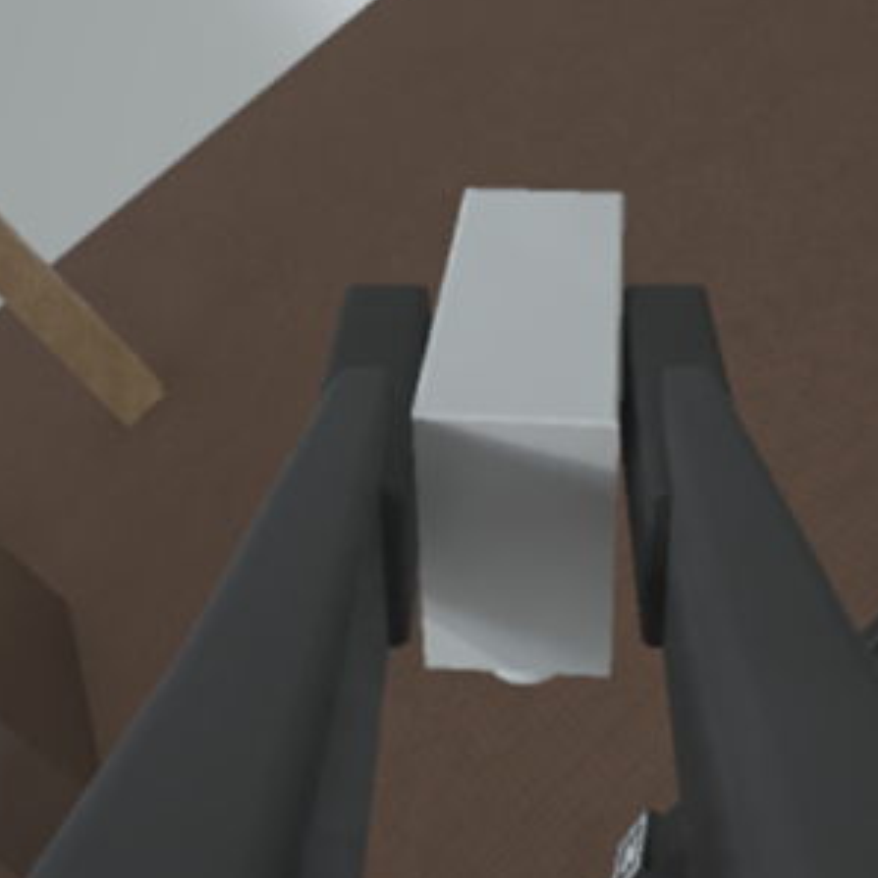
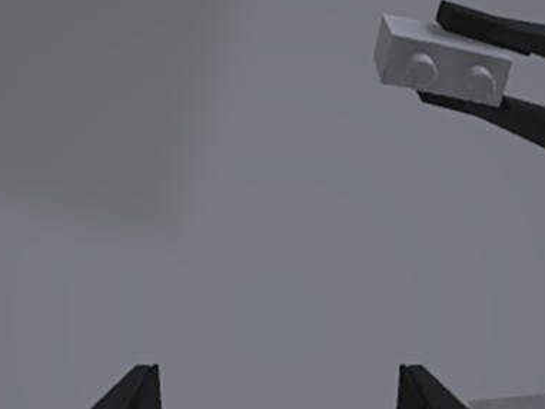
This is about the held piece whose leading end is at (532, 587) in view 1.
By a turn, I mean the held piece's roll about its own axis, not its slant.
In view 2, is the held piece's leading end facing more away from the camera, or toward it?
Toward

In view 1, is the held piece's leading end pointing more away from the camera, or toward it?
Away

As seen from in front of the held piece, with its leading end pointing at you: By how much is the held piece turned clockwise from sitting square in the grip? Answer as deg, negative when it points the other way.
-4.1
